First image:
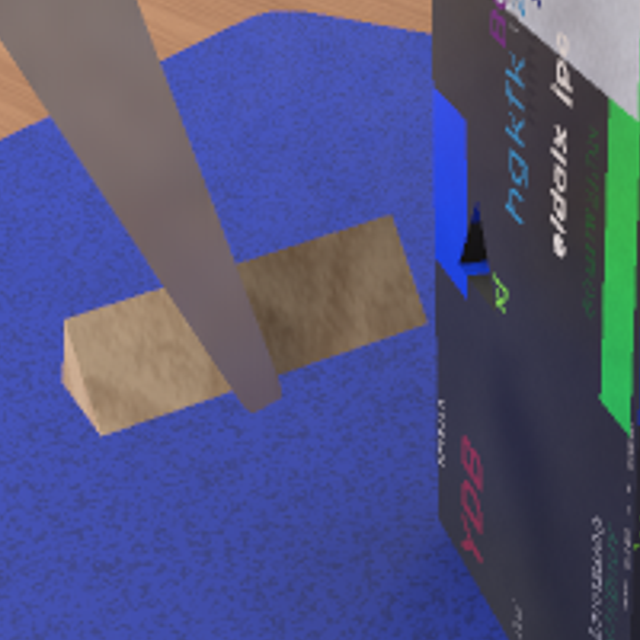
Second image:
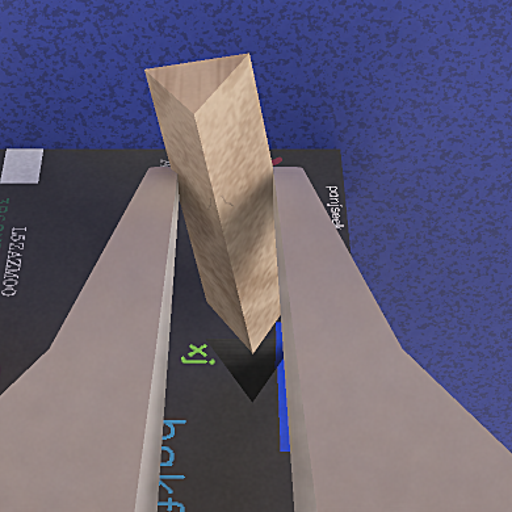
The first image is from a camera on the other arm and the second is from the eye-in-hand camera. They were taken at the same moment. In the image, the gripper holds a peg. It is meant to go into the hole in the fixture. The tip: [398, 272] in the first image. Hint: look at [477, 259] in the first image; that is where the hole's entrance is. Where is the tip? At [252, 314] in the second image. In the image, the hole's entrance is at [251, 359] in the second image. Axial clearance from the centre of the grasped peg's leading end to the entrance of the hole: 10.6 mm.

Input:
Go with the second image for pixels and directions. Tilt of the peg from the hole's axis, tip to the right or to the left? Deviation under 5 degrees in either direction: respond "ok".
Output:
Right
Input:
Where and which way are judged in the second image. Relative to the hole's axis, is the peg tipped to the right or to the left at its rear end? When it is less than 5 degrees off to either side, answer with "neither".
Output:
Left
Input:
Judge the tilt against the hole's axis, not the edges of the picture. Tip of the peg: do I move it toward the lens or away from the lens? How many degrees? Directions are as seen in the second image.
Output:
Away from the lens, 4.4°
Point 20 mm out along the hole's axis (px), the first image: [326, 282]
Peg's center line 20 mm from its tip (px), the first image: [255, 319]
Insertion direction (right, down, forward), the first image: [0.97, -0.14, 0.19]
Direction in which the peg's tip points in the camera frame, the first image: [0.91, -0.28, 0.32]
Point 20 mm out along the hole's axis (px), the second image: [253, 272]
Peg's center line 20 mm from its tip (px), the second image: [228, 214]
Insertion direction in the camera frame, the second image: [0.00, 0.73, 0.68]
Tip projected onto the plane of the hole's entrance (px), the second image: [251, 359]
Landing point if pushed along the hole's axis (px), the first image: [477, 260]
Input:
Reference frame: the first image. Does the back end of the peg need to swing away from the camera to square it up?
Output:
Yes
